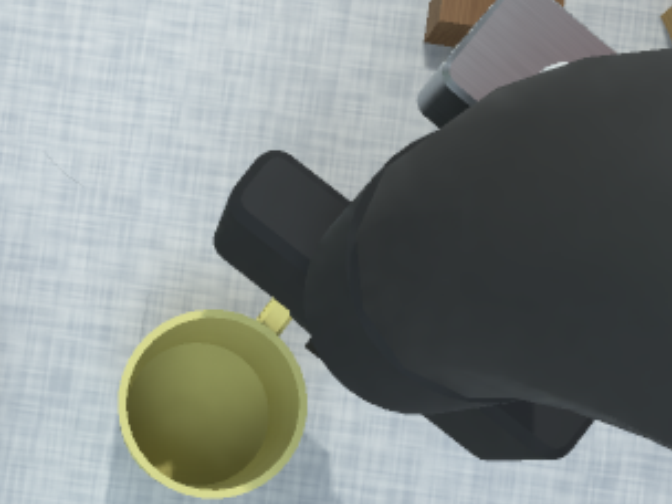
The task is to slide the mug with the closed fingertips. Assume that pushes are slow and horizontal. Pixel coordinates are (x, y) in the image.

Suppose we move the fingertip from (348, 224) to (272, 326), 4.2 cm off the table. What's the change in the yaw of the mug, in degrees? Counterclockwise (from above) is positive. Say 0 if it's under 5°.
0
